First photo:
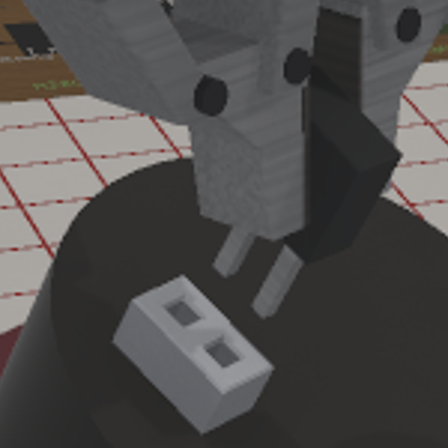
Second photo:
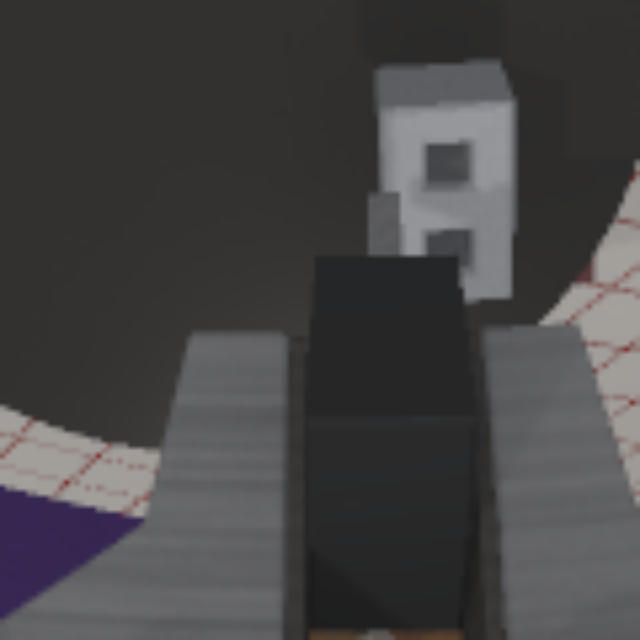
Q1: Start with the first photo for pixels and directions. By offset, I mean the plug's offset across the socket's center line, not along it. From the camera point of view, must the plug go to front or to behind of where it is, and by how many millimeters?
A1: To front, 5.2 mm
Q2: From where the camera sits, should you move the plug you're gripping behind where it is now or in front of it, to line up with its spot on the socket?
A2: In front
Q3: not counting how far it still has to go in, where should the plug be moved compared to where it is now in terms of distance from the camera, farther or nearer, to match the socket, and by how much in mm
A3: nearer, 5.2 mm
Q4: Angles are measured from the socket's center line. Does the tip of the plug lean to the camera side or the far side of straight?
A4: It leans to the camera side, by 1.9°.
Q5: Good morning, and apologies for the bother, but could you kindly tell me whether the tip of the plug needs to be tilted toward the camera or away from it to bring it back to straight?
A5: Away
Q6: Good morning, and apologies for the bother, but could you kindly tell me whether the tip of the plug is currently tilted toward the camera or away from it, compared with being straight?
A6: Toward
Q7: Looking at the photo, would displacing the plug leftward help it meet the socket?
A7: Yes
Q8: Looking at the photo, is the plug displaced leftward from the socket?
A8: No
